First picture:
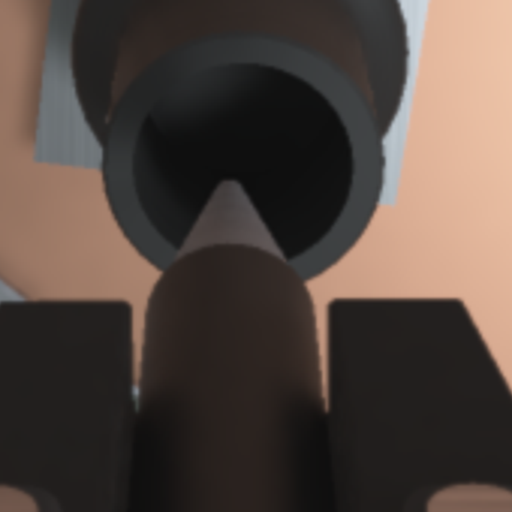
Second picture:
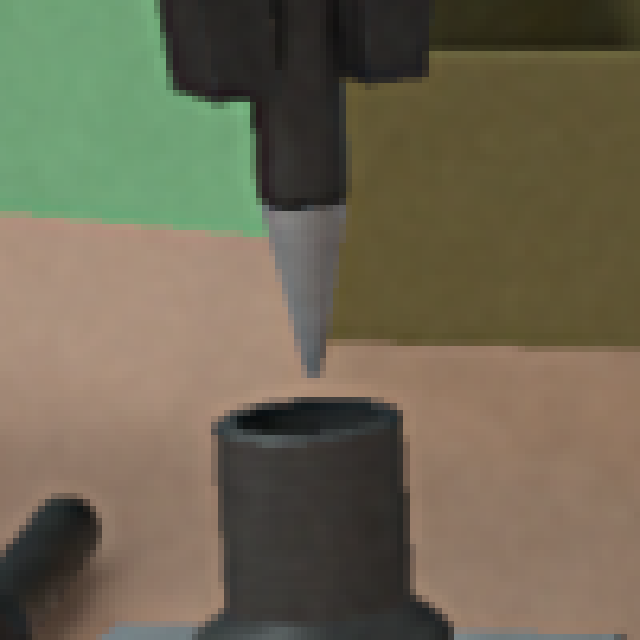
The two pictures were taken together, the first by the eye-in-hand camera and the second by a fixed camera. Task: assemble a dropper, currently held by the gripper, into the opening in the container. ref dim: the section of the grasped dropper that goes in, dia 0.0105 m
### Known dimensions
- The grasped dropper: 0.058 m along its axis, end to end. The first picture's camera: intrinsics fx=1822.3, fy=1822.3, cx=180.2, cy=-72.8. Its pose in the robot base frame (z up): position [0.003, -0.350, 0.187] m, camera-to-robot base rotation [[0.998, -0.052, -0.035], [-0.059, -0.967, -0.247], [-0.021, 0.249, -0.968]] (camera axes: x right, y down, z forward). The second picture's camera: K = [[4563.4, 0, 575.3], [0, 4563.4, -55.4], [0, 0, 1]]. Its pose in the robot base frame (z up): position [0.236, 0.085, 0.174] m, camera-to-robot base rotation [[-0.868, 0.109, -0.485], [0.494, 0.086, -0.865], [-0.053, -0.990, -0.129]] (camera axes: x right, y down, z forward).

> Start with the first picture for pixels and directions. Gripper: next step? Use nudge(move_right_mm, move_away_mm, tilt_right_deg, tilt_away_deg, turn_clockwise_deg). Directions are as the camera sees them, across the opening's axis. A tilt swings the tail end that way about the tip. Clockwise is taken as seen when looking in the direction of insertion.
nudge(1.2, -0.1, 0, 0, 0)
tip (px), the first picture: x=229, y=192
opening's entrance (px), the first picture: x=242, y=167
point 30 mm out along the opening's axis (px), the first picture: x=248, y=339
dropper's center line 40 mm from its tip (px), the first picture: x=231, y=461
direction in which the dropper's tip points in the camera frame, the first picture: [0.02, -0.25, 0.97]
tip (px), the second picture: x=313, y=375
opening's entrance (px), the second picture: x=307, y=417
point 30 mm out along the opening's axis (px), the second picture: x=292, y=174
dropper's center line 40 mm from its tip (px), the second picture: x=294, y=50
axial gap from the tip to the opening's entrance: 5.0 mm
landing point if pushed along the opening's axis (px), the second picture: x=316, y=415
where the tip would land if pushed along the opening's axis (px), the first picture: x=228, y=168
